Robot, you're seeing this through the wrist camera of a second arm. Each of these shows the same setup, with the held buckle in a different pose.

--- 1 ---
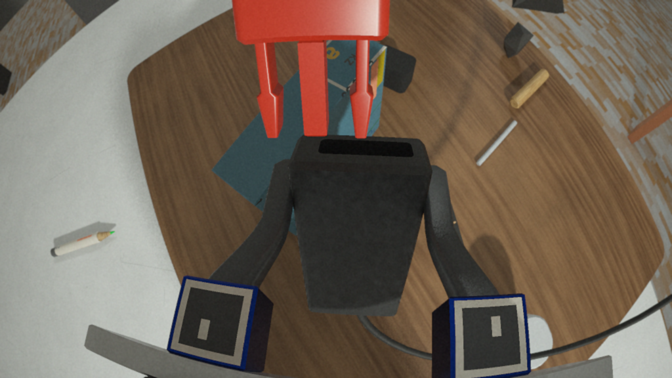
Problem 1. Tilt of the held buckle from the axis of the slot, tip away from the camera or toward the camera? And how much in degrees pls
2 degrees away
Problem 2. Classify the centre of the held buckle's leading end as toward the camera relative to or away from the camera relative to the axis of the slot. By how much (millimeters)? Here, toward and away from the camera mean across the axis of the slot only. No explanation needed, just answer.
8.3 mm toward
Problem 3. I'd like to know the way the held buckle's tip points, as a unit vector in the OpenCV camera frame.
[0.02, 0.77, 0.63]

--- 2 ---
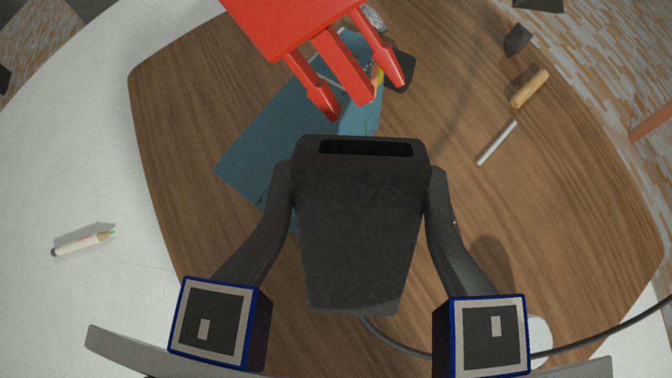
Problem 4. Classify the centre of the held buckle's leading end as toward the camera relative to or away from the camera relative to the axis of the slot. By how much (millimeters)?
2.7 mm away
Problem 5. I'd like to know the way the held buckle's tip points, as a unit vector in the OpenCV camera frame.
[0.57, 0.68, 0.46]

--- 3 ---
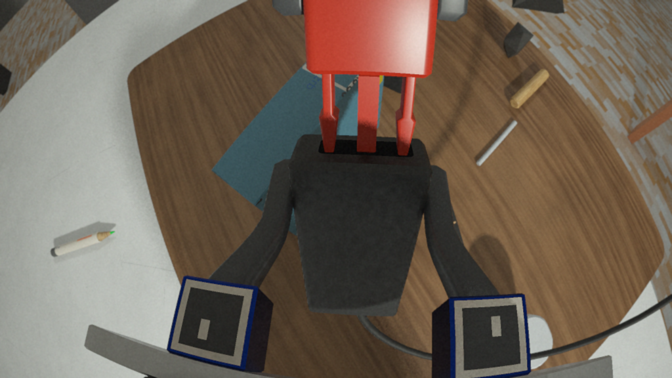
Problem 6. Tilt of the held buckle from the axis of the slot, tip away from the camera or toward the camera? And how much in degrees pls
0 degrees
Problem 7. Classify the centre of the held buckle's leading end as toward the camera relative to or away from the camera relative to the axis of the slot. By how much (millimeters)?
0.0 mm
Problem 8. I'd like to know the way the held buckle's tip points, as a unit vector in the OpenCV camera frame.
[0.02, 0.79, 0.61]

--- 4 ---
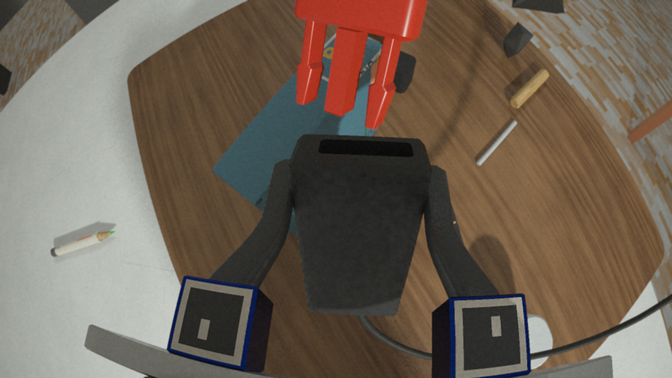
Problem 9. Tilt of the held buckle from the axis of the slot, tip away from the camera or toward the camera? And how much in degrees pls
2 degrees toward
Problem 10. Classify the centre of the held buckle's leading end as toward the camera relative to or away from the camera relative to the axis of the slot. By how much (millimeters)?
0.7 mm toward
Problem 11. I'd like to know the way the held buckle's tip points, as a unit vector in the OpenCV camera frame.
[-0.15, 0.80, 0.58]

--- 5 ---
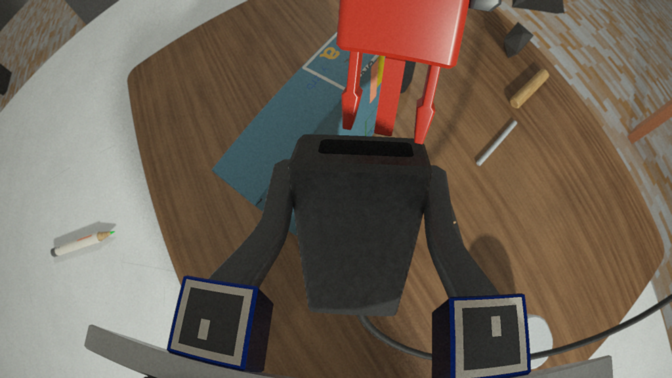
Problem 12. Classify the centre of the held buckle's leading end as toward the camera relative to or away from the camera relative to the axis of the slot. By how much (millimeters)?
2.9 mm away
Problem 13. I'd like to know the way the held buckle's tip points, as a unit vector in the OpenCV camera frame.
[-0.07, 0.79, 0.61]

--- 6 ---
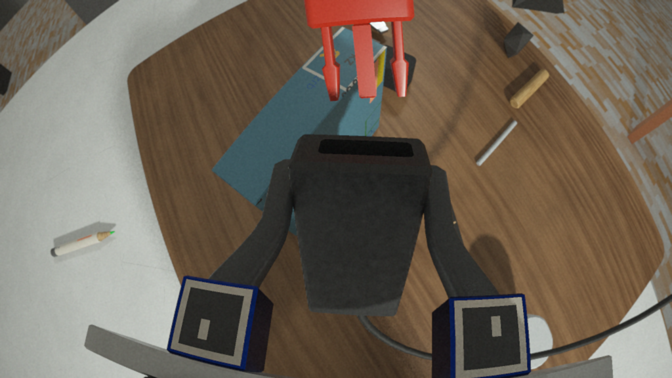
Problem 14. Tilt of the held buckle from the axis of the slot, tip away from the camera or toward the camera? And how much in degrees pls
6 degrees toward
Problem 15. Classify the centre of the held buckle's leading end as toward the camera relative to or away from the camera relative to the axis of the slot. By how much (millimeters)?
11.7 mm away
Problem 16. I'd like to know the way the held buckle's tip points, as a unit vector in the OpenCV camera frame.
[0.12, 0.85, 0.51]

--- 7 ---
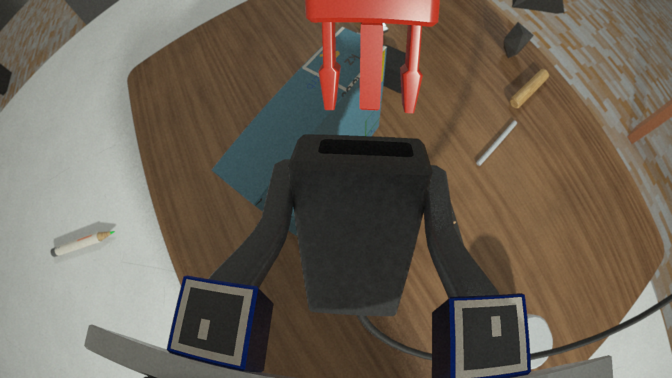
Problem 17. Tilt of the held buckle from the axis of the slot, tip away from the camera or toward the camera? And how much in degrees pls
0 degrees
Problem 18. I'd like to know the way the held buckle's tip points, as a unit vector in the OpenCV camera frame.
[0.02, 0.79, 0.61]

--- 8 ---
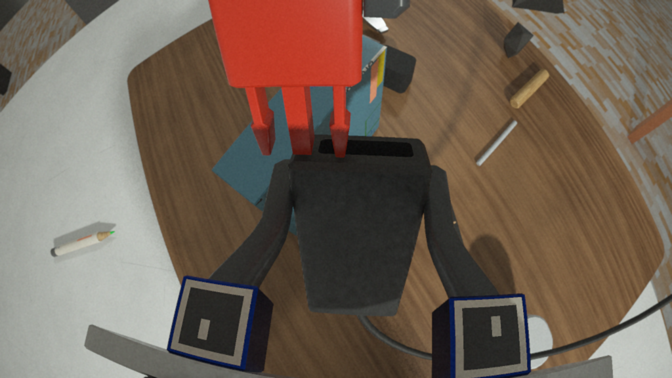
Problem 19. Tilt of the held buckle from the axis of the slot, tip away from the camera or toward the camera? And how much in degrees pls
13 degrees away
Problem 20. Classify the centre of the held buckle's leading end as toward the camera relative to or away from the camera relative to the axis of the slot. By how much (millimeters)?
1.1 mm toward
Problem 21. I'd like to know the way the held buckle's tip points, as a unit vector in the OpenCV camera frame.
[0.03, 0.64, 0.77]
